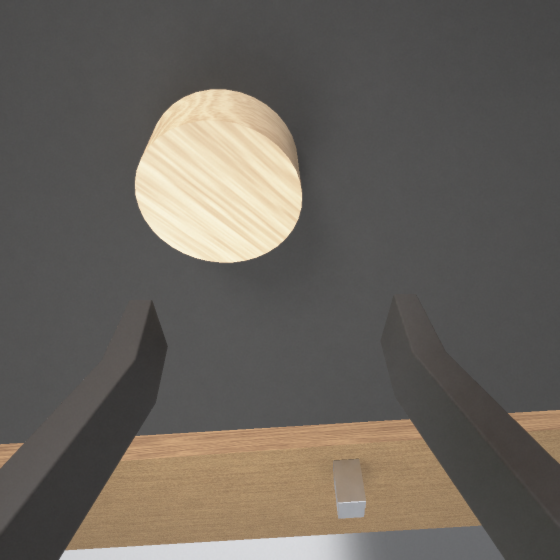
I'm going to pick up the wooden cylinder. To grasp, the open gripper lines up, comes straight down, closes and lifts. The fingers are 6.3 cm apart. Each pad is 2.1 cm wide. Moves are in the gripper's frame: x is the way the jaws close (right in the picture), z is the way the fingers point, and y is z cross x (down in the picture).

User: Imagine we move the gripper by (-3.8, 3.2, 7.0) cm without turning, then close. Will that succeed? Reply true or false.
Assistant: false
